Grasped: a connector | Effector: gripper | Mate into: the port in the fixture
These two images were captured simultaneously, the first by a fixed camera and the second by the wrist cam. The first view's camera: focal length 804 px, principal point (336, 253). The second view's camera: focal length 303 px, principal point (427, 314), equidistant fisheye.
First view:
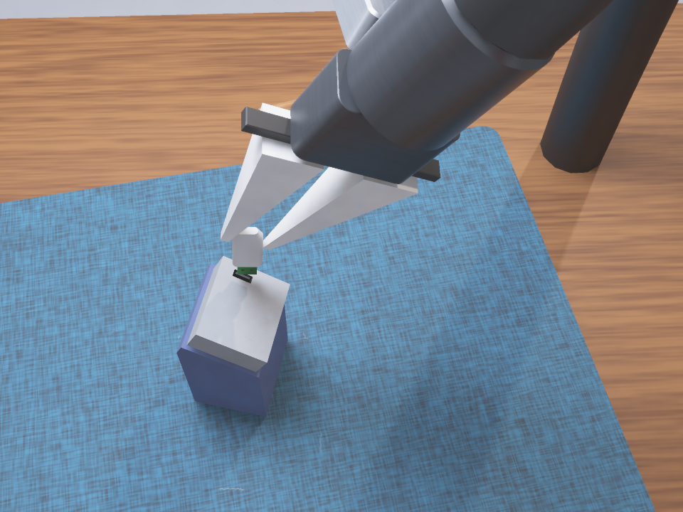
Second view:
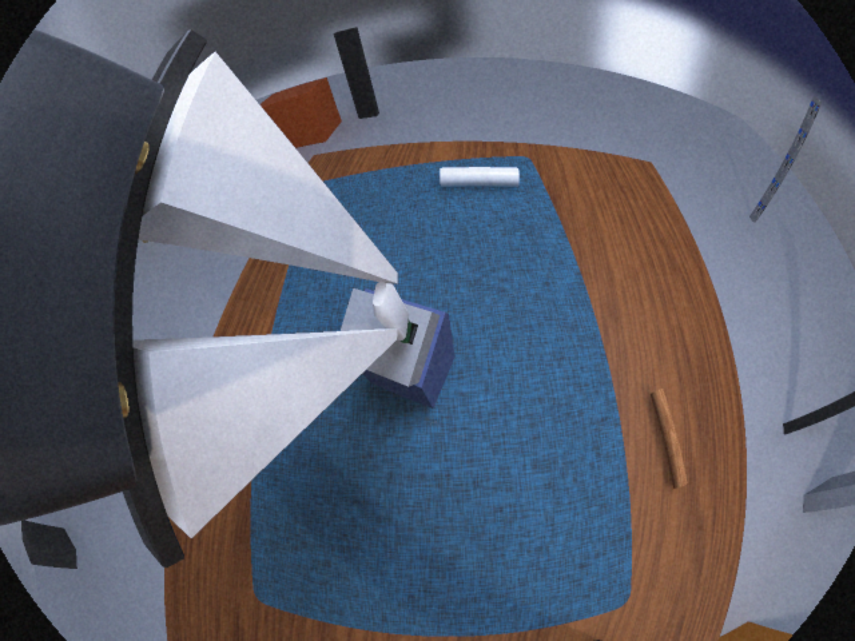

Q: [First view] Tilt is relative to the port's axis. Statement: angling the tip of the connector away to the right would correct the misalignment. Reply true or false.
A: false
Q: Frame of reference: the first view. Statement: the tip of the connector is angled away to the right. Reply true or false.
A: true
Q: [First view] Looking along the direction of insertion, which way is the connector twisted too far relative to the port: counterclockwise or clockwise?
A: counterclockwise
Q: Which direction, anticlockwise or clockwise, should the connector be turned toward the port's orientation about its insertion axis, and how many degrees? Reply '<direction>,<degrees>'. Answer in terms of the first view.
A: clockwise,16
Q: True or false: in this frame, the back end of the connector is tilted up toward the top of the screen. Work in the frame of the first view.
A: True
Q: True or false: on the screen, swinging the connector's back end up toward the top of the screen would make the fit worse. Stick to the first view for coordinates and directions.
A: True
